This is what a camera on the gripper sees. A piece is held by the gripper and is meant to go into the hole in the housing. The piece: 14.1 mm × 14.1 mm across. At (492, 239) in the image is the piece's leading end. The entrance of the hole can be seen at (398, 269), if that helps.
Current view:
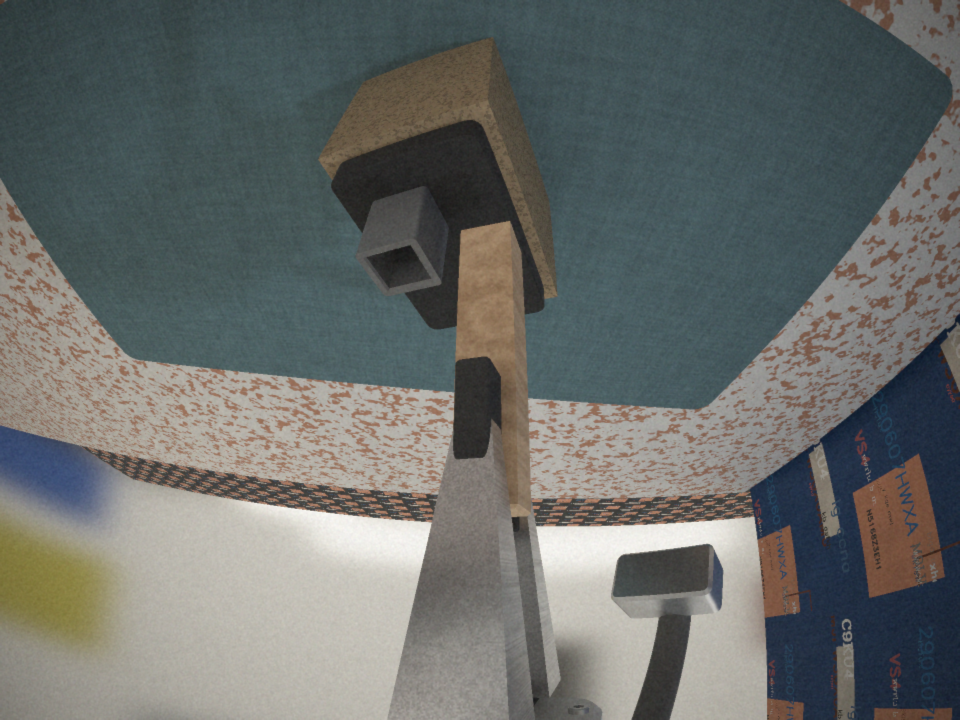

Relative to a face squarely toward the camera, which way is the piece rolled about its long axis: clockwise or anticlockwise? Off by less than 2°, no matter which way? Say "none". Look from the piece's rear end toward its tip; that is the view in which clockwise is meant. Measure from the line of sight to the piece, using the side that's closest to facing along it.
Anticlockwise

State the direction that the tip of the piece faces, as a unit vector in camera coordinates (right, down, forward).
[0.01, -0.89, 0.45]

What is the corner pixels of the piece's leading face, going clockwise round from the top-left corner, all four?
(464, 229), (507, 221), (518, 249), (477, 256)

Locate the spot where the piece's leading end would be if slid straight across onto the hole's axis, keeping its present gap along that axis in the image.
(398, 271)

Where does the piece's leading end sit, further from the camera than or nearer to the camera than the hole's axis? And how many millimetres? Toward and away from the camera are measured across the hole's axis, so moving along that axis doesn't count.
18.7 mm nearer

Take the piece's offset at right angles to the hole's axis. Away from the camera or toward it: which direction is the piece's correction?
Away from the camera.

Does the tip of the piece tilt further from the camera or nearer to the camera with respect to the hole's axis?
Nearer

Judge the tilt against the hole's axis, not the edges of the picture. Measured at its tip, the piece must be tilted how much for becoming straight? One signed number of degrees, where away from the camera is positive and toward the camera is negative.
+5°

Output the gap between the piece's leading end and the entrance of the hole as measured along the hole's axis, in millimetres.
0.9

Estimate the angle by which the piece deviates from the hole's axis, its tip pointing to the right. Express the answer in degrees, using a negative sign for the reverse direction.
-3

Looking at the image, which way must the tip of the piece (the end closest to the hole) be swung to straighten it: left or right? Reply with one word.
right

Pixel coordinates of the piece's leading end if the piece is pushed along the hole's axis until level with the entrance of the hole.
(492, 237)
